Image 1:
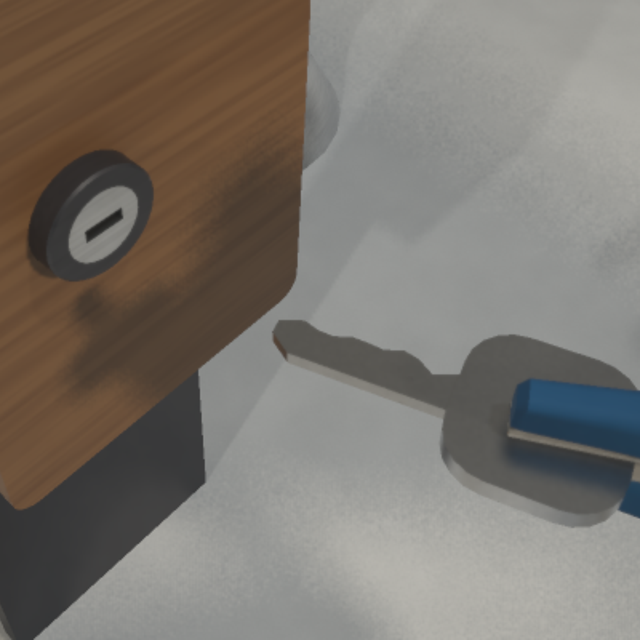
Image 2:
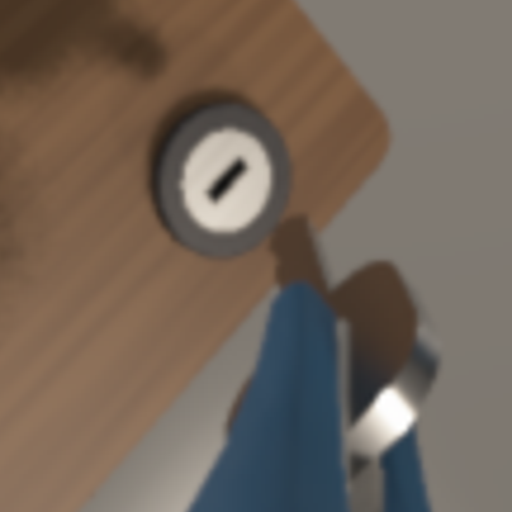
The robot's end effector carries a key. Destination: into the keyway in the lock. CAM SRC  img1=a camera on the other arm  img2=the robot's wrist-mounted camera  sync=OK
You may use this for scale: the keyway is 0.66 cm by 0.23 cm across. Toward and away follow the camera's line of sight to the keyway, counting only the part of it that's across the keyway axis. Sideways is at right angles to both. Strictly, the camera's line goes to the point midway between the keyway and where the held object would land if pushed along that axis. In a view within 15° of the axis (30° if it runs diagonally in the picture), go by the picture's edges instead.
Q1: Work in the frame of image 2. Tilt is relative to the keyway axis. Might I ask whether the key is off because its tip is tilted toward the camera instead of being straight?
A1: No
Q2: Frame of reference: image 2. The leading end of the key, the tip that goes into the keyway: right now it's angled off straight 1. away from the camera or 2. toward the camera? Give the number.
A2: 1
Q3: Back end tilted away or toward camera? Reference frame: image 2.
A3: toward
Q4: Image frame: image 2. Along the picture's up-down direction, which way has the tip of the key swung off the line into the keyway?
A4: Upward
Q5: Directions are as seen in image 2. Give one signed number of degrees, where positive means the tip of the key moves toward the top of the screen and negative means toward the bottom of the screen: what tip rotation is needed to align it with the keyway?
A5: -17
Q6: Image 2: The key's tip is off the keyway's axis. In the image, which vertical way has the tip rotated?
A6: Up
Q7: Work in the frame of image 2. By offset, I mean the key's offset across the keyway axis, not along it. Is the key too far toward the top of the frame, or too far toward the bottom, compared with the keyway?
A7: Too far toward the bottom
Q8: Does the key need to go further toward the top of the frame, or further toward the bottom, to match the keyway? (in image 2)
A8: Further toward the top
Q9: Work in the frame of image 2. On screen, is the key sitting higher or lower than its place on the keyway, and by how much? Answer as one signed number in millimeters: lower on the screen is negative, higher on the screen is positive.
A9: -3 mm
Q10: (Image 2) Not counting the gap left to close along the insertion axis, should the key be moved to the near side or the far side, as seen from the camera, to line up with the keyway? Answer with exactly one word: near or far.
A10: far
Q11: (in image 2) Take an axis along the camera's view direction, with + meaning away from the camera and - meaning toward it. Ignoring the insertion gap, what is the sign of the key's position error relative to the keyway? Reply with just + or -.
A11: -
